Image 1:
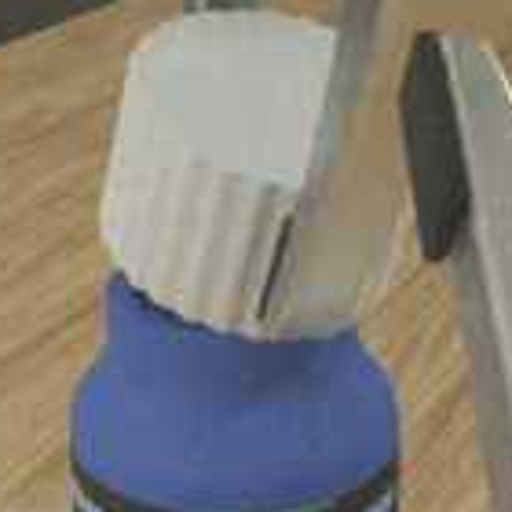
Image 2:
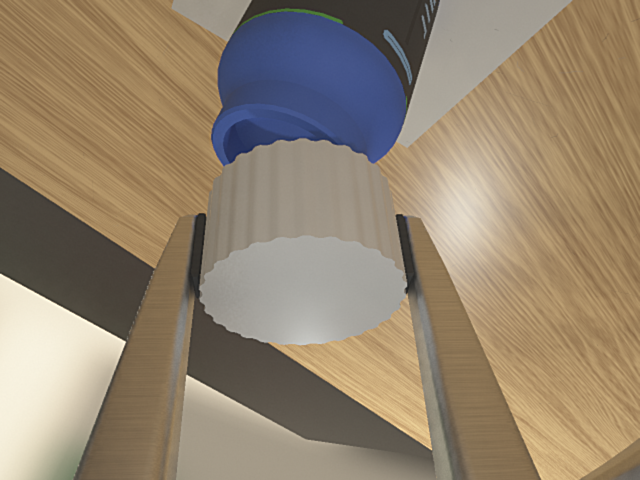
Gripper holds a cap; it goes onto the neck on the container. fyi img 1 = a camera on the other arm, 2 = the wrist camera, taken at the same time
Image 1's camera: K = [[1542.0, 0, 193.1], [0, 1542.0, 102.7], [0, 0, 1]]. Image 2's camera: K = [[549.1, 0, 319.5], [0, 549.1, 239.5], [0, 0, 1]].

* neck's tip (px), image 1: (231, 282)
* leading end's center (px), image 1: (246, 236)
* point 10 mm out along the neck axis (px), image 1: (230, 226)
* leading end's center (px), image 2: (300, 206)
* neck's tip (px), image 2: (283, 164)
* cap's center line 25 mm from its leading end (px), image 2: (303, 288)
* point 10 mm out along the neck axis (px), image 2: (270, 192)
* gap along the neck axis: 11.6 mm
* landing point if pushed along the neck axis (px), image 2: (314, 172)
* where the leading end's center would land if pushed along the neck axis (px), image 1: (247, 303)
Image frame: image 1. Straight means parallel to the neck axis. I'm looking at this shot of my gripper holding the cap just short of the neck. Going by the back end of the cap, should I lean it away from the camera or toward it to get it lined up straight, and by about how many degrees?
Away from the camera, 16°
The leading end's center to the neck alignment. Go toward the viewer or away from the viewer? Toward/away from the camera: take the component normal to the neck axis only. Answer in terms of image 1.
away
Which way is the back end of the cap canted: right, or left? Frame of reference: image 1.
It's canted right.
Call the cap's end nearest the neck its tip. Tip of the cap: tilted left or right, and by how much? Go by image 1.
Left by 13°
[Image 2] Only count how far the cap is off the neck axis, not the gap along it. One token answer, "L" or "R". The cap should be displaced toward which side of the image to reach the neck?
L
